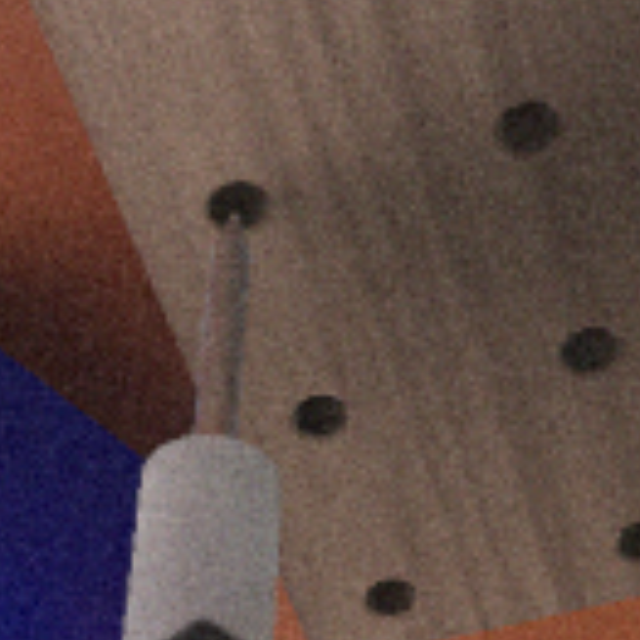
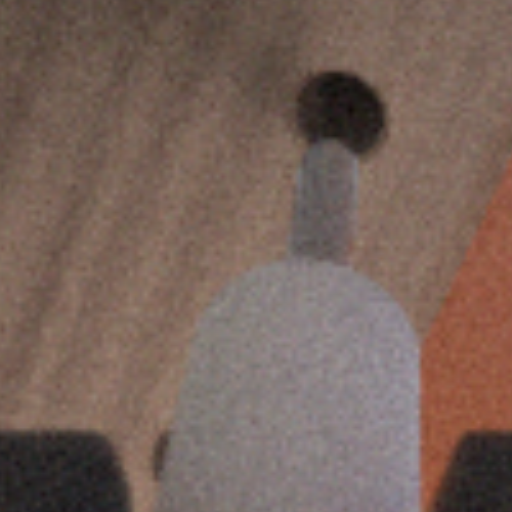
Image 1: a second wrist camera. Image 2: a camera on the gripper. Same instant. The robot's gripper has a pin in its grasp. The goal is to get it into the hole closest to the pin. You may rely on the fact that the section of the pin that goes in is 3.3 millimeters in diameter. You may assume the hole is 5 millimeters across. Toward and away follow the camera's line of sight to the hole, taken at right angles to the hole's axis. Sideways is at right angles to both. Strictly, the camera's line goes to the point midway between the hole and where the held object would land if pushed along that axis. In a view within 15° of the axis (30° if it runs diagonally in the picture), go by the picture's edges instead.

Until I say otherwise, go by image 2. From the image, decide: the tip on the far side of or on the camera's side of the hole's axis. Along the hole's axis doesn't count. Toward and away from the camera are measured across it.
Far side

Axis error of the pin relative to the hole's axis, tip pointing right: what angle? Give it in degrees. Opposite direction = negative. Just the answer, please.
-5
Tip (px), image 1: (233, 215)
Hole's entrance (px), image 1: (238, 209)
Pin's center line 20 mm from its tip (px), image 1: (219, 385)
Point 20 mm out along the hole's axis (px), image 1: (244, 363)
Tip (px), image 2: (332, 141)
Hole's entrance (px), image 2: (337, 117)
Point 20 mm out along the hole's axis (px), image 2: (281, 251)
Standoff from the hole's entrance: 1.8 mm
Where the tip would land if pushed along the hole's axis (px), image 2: (337, 131)
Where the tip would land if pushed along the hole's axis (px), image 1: (233, 203)

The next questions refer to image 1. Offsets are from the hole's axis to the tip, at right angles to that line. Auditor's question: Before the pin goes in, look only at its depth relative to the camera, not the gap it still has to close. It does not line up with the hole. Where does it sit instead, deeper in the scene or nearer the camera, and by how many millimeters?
Nearer the camera, 0.6 mm

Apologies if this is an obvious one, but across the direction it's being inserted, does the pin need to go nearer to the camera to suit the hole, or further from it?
further

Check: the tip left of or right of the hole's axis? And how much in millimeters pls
0.4 mm left
